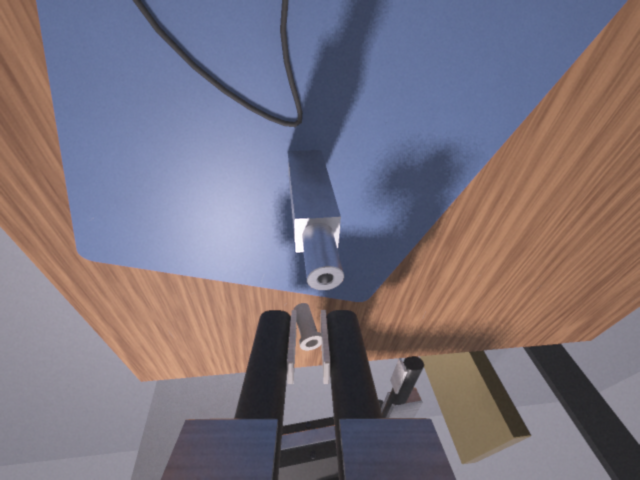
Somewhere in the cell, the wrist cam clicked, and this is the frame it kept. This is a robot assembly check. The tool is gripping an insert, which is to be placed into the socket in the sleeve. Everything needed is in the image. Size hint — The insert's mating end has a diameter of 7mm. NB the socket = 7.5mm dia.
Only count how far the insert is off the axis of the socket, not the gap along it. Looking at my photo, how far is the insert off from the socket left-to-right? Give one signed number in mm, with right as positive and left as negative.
-12.5 mm
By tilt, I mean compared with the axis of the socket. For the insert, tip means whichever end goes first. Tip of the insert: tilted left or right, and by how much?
Left by 9.6°
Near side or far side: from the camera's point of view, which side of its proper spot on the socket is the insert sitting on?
Far side
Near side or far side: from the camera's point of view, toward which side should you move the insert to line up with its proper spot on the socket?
Near side
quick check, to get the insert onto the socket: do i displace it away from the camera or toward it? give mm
toward the camera, 1.5 mm
